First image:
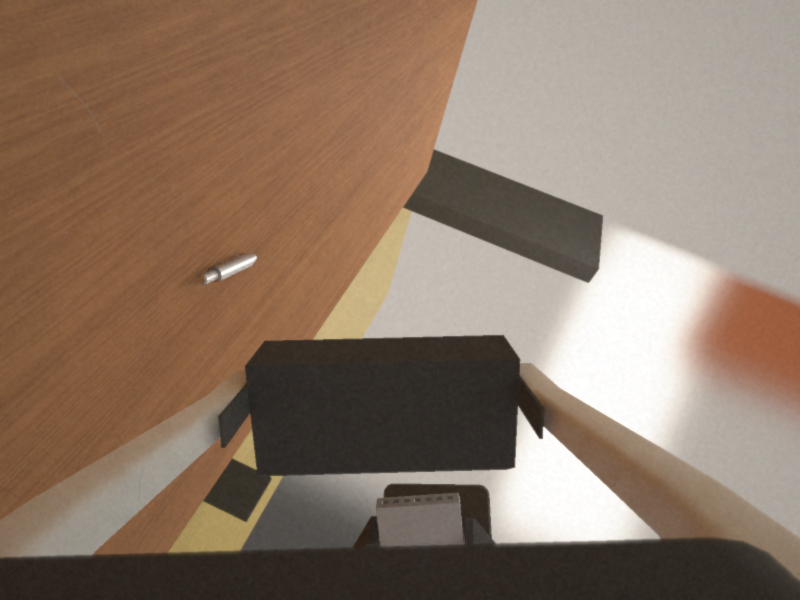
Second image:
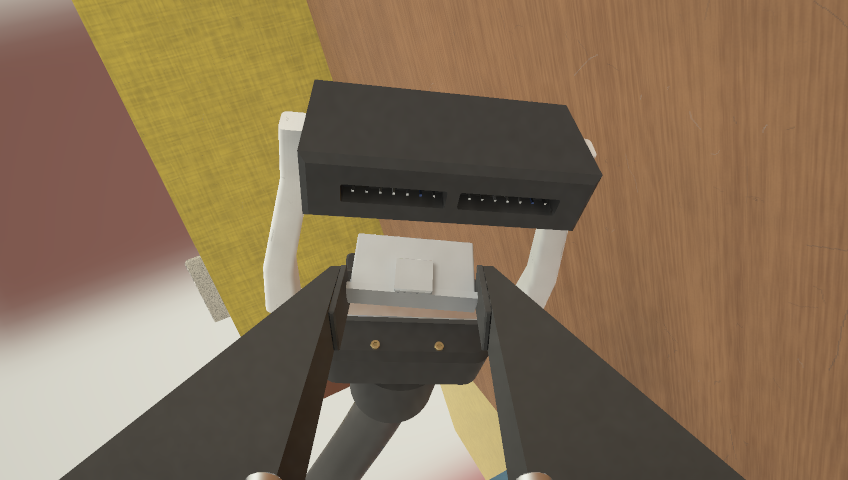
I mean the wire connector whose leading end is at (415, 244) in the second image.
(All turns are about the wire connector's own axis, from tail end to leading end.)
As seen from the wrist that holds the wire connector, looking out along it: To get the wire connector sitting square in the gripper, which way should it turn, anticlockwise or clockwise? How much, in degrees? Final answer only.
Anticlockwise, 5°

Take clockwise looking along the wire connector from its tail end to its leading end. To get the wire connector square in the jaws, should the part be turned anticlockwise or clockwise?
Anticlockwise

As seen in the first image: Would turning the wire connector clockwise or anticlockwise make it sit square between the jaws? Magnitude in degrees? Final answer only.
Clockwise, 5°

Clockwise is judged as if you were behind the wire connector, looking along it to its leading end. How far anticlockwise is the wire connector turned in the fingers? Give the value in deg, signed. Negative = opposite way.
-5
